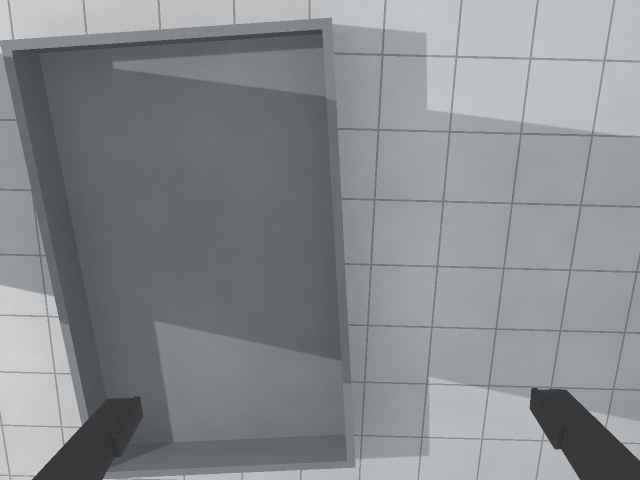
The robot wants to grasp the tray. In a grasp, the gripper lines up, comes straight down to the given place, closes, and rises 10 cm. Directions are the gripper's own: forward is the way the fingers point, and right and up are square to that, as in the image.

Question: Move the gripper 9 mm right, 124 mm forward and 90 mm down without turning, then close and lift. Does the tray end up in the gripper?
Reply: Yes
